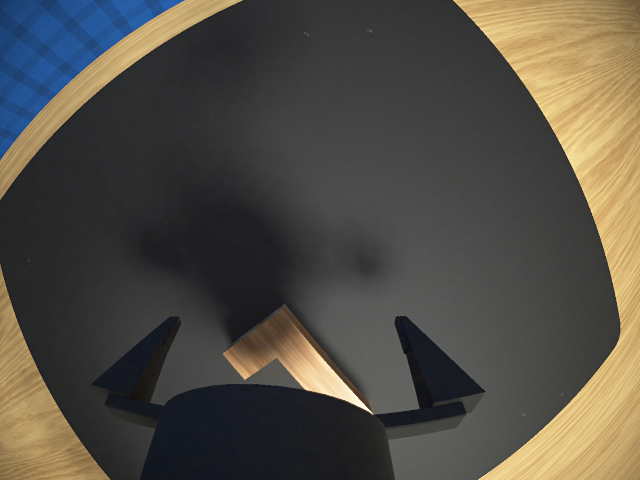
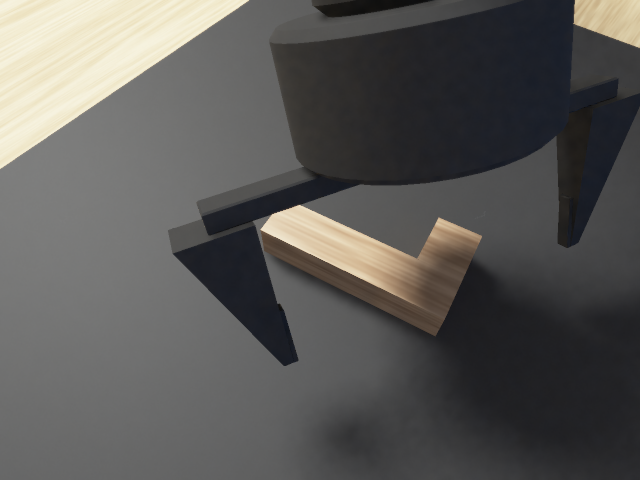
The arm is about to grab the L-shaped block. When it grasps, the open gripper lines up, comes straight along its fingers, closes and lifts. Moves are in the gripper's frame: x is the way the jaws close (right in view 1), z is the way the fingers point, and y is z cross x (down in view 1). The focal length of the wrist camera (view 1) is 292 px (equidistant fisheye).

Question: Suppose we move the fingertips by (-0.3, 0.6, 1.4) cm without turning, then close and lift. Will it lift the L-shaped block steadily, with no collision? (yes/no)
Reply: no

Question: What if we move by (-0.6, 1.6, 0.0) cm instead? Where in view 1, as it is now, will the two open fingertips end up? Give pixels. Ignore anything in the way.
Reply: (178, 341) and (377, 344)

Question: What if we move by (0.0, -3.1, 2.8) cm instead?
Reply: (185, 234) and (388, 230)

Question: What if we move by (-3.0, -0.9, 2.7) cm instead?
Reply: (147, 271) and (325, 271)

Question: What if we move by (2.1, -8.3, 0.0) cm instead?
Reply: (183, 129) and (474, 129)

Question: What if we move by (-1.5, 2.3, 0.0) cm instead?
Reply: (168, 349) and (358, 354)
